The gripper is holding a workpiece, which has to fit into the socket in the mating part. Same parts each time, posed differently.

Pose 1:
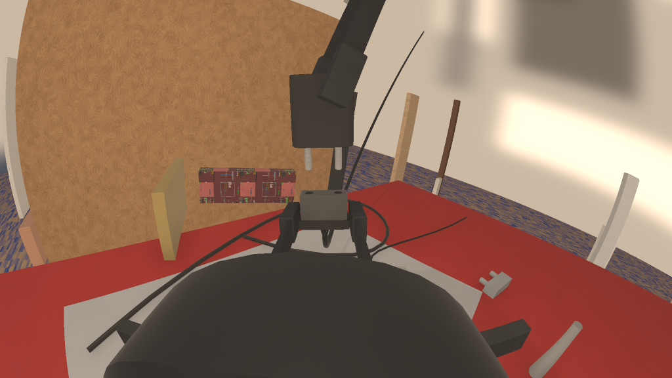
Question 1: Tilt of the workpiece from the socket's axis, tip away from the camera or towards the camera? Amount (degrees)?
Away, 5.8°
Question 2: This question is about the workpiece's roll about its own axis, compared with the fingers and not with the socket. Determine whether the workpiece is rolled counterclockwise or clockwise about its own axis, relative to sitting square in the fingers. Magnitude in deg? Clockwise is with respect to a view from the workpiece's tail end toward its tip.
Clockwise, 21.2°
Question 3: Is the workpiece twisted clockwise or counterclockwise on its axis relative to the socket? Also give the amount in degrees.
Counterclockwise, 1.1°
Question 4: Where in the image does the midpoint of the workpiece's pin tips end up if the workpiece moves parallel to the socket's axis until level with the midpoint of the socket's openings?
(324, 192)

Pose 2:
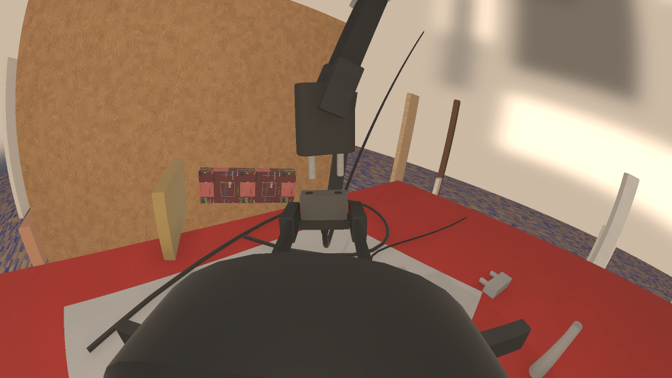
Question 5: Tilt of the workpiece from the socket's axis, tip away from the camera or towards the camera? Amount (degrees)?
0.0°
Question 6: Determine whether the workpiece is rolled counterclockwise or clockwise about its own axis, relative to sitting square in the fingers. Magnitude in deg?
0.0°
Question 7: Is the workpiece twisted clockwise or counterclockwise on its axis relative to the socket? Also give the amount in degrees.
Counterclockwise, 19.0°
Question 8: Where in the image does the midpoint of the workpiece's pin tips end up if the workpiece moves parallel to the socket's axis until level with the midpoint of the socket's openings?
(327, 192)

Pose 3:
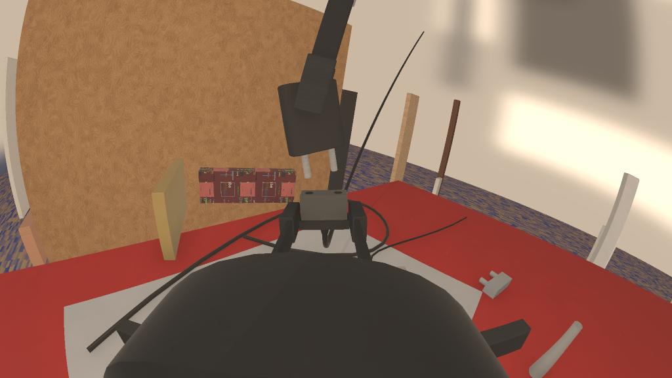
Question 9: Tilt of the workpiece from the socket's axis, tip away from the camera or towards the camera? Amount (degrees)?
Towards, 0.7°
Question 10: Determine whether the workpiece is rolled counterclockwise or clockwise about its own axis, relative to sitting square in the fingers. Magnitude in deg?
Counterclockwise, 26.8°
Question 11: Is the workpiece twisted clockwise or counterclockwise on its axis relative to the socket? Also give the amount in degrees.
Counterclockwise, 26.8°
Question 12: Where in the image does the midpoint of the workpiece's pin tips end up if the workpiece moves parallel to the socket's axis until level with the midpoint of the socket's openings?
(322, 191)

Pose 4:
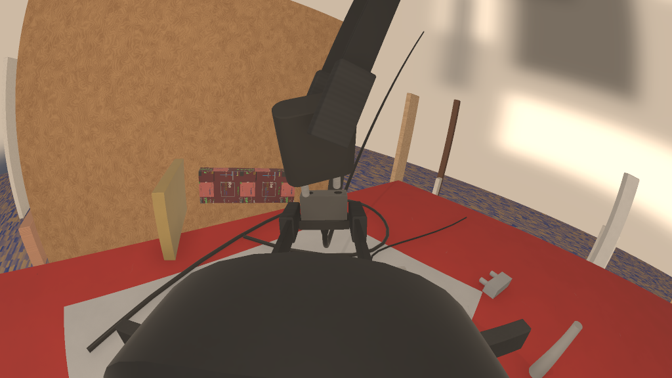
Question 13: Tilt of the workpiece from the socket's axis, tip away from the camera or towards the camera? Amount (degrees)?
Away, 31.3°
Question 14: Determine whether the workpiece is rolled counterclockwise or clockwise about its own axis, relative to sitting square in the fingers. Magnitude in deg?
Clockwise, 2.8°
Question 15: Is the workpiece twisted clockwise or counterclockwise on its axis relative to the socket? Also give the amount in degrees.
Counterclockwise, 17.2°
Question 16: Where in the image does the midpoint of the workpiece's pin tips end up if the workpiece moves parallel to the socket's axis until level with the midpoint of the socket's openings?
(321, 201)
